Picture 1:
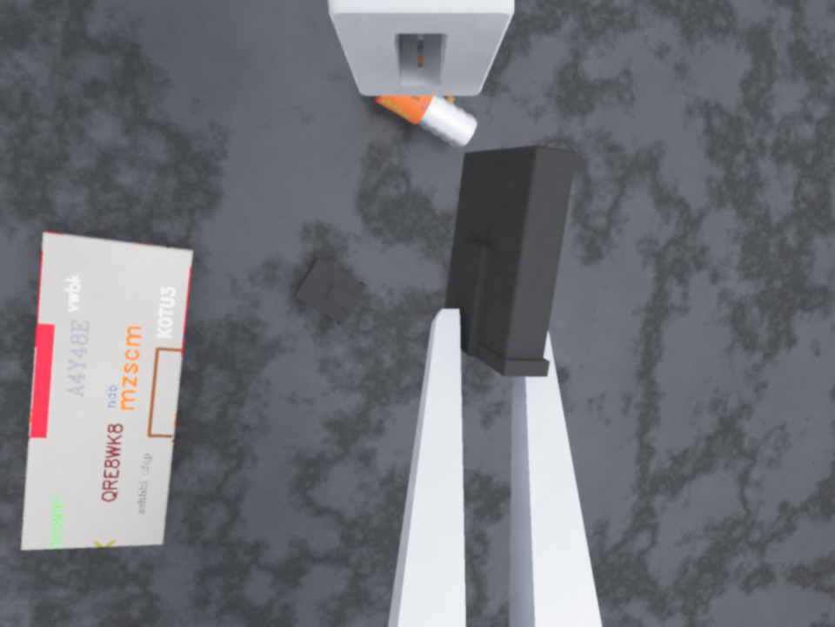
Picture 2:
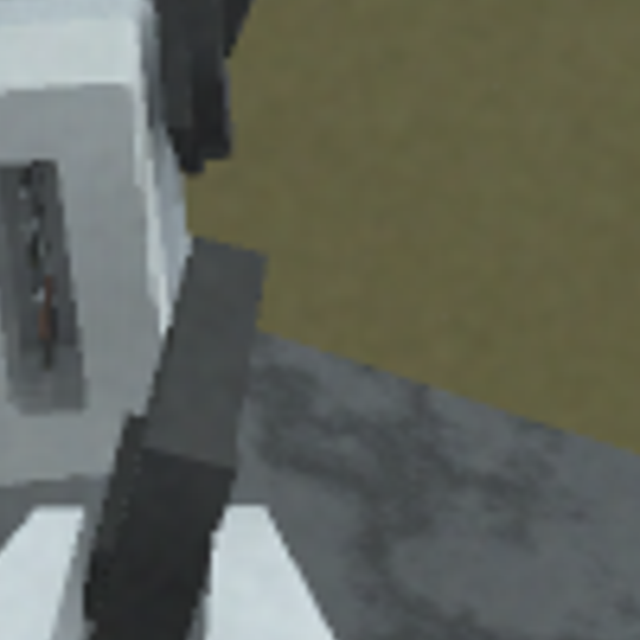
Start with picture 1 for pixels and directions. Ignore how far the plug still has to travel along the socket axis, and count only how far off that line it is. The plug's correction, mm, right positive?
-12 mm
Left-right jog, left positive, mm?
12 mm
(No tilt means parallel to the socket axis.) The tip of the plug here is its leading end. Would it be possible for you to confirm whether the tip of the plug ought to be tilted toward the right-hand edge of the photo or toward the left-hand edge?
It ought to be tilted toward the left-hand edge.
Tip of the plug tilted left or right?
Right
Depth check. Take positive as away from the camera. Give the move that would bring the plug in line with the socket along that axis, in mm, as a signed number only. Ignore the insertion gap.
-2
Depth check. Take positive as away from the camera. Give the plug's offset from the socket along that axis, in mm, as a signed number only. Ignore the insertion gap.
+2
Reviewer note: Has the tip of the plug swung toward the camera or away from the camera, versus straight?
The tip has swung 3.2° toward the camera.
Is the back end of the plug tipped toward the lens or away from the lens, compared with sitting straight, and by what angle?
Away from the lens, 3.2°
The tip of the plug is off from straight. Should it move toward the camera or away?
away
